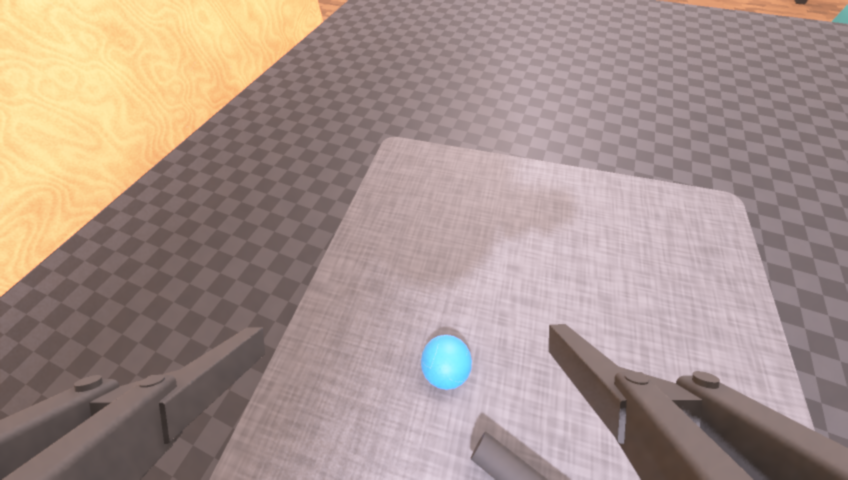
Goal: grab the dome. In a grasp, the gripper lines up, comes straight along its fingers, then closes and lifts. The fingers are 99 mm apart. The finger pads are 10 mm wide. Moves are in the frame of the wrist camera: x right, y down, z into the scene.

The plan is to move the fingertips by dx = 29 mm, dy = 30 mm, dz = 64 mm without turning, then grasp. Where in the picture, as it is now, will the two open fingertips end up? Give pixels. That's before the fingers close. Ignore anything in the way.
(374, 358) and (557, 357)

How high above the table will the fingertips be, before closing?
35 mm

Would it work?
No

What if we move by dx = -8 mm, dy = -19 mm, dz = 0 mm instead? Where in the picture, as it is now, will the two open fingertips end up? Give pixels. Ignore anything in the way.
(240, 286) and (524, 282)

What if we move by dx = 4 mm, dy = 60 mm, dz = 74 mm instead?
(333, 403) and (505, 402)
